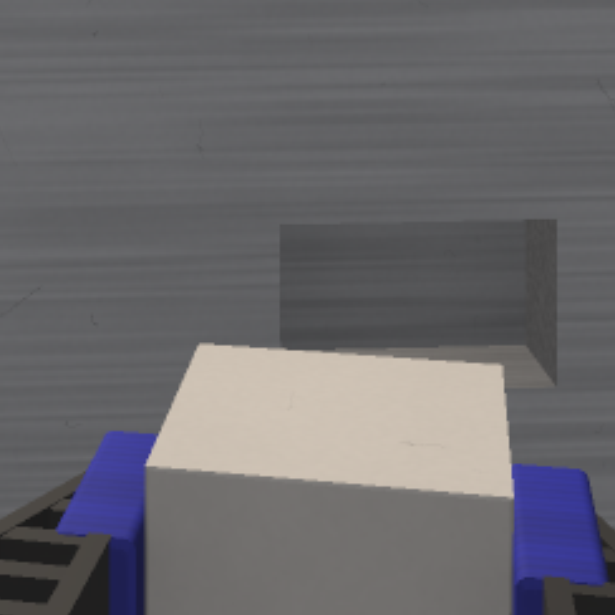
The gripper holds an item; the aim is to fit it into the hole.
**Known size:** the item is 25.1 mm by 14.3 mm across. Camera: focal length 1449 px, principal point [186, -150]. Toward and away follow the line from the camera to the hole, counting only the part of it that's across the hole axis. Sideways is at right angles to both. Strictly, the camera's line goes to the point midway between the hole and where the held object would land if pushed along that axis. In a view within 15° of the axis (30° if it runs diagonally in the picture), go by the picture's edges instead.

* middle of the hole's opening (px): [418, 306]
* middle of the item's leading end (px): [347, 437]
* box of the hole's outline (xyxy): [279, 219, 556, 394]
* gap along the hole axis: 23.8 mm
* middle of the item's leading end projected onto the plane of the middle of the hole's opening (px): [311, 333]
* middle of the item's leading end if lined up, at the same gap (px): [476, 404]
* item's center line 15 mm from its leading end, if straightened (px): [378, 526]
